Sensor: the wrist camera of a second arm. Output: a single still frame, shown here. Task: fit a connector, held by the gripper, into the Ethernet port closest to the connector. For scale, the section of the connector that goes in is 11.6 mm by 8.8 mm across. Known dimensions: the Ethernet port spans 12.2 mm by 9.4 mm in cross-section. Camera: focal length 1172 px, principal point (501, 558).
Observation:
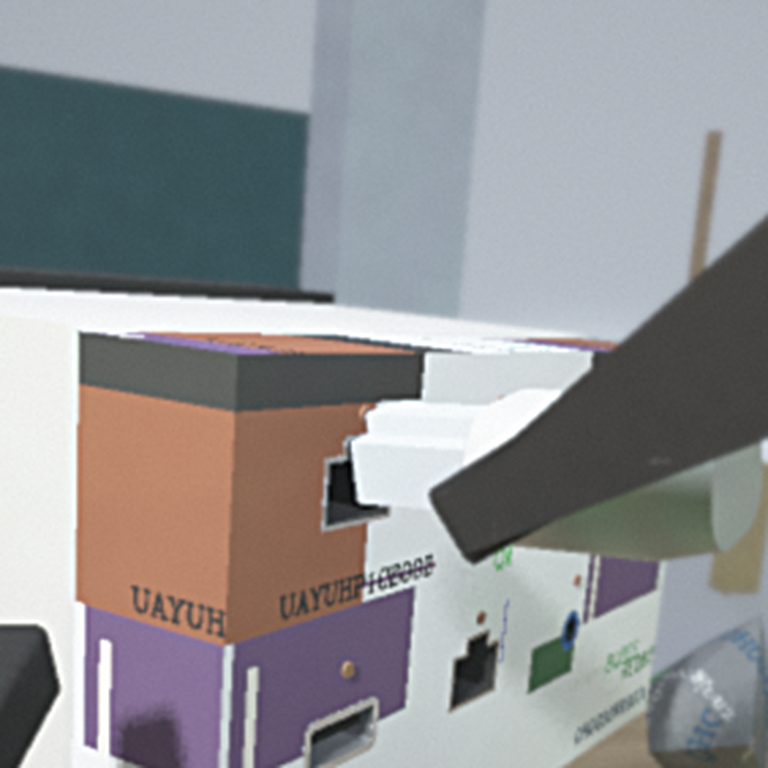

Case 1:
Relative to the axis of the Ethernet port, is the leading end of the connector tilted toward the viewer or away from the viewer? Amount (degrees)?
Away, 1°
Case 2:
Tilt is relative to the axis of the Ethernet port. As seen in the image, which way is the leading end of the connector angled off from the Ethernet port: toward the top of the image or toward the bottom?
bottom
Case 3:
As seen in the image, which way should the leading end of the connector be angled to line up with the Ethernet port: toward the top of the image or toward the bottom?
top
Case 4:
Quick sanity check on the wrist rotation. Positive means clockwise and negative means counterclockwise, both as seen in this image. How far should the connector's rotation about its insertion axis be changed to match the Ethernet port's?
11°
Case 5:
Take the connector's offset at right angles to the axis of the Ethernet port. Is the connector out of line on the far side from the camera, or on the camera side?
On the camera side, 5.2 mm.
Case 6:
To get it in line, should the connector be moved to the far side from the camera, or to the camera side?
To the far side from the camera, 5.2 mm.
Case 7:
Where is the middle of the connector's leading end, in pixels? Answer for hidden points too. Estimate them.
(384, 457)
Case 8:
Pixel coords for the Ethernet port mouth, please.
(359, 489)
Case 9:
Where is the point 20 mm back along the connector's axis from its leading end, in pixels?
(548, 468)
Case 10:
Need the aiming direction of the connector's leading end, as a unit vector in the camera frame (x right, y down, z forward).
[-0.87, -0.10, 0.48]
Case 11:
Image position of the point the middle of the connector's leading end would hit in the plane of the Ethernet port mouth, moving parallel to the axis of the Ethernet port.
(339, 448)
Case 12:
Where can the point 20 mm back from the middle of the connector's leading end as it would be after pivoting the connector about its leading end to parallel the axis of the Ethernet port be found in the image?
(547, 488)
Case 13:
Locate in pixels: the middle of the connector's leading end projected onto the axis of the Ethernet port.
(403, 498)
